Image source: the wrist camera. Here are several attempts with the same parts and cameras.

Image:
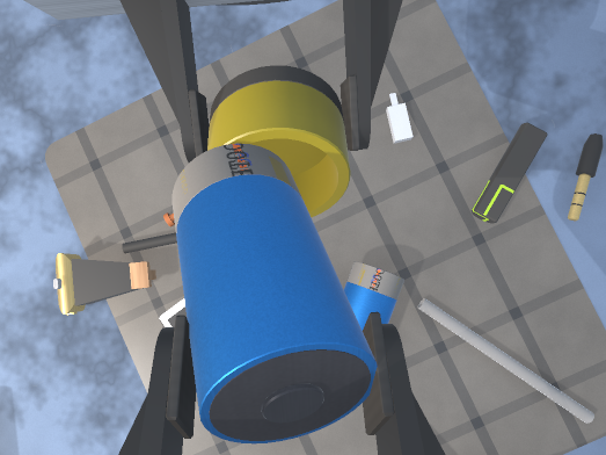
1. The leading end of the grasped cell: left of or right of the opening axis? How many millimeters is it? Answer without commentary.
Left, 11.9 mm

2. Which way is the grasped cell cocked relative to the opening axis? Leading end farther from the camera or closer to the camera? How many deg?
Farther, 15°
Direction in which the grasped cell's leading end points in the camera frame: [-0.23, -0.68, 0.69]

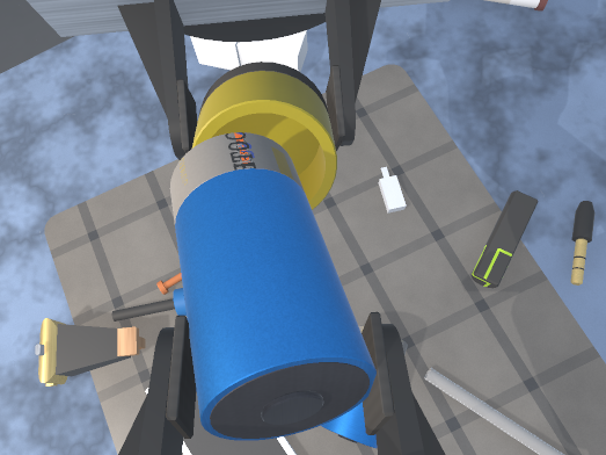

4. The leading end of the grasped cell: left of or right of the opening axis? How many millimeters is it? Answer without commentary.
Left, 7.9 mm

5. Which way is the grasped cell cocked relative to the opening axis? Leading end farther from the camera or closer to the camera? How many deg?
Closer, 5°
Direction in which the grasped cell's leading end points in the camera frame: [-0.22, -0.75, 0.63]

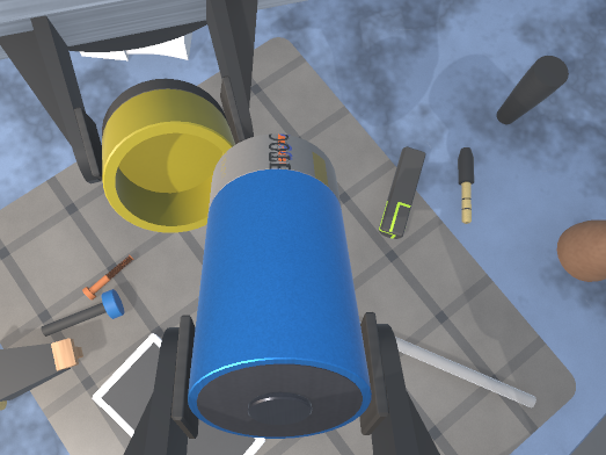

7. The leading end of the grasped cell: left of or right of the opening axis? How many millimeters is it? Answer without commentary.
Right, 26.0 mm
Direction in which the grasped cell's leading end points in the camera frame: [-0.02, -0.75, 0.67]

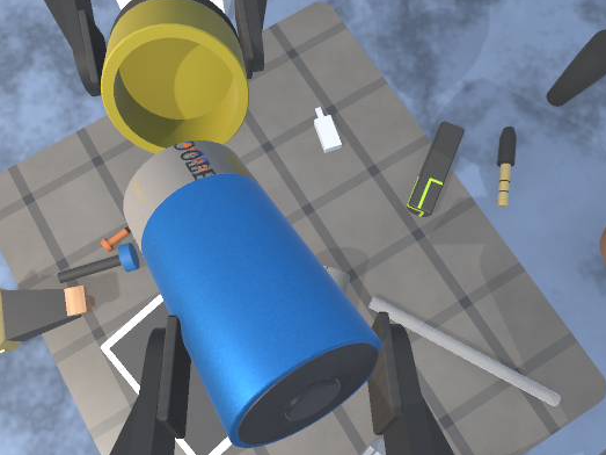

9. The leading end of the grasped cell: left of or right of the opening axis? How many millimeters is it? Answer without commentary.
Right, 2.2 mm
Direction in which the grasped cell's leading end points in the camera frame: [-0.48, -0.68, 0.56]

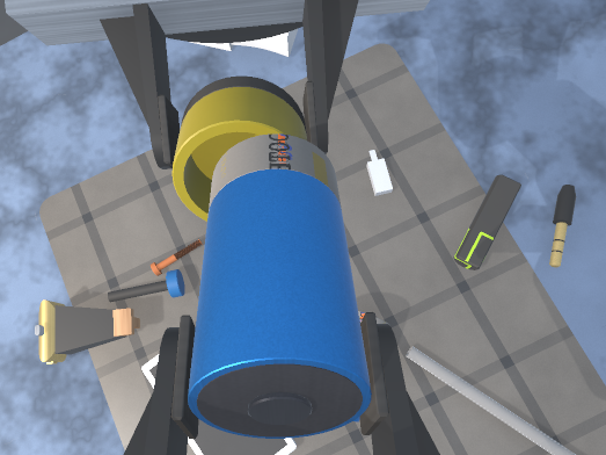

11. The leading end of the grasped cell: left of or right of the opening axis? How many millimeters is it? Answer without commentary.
Right, 8.9 mm

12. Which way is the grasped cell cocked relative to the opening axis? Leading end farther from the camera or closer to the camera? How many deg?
0°
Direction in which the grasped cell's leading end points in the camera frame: [-0.02, -0.75, 0.67]

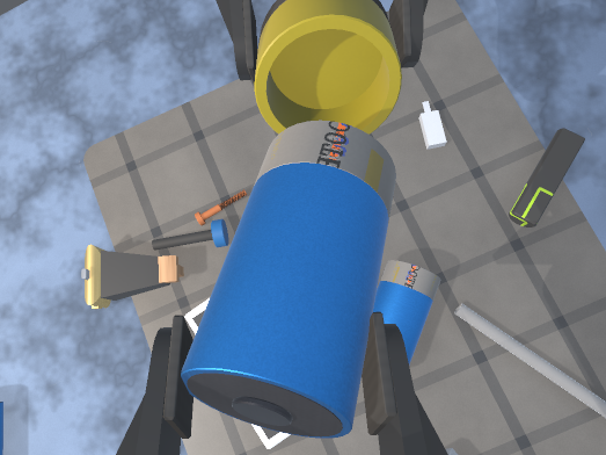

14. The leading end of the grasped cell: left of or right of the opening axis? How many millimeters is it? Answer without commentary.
Left, 0.7 mm

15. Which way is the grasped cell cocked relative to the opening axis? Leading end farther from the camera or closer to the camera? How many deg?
Closer, 4°
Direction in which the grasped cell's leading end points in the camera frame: [0.26, -0.81, 0.52]

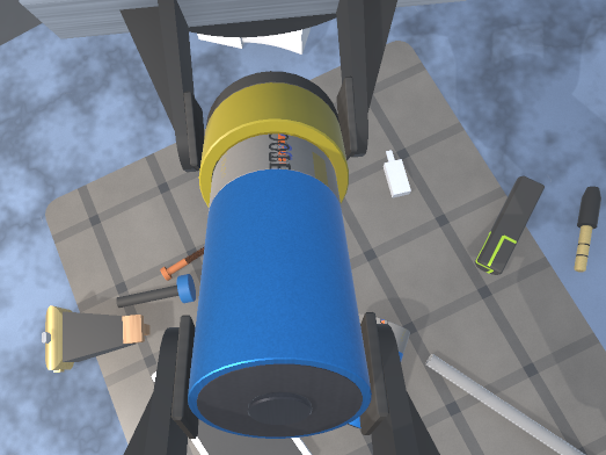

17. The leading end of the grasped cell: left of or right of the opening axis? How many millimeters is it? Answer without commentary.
0.0 mm

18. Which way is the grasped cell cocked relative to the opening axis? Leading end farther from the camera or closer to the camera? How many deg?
0°
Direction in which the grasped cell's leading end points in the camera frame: [-0.02, -0.75, 0.67]

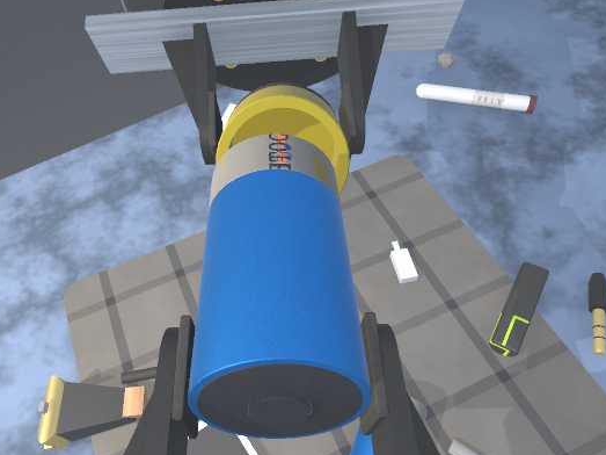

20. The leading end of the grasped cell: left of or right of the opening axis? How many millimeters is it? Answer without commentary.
Left, 2.2 mm

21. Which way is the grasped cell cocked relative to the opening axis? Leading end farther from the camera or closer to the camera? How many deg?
Closer, 19°
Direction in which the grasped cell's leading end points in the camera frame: [-0.02, -0.75, 0.67]
